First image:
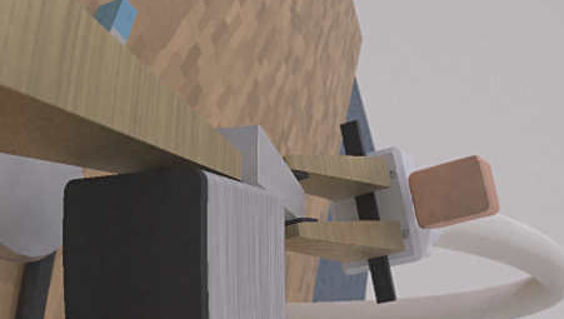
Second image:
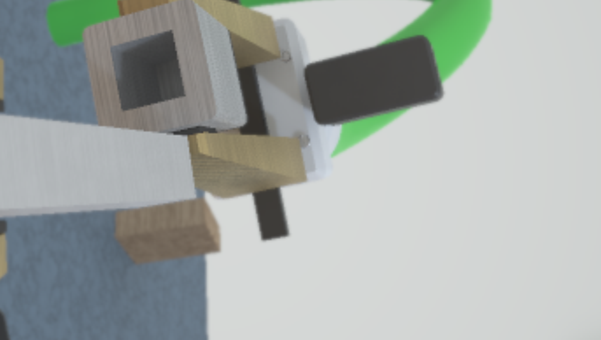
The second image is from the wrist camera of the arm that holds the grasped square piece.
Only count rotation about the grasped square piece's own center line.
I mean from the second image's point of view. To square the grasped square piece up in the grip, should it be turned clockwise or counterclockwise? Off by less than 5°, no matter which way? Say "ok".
Clockwise
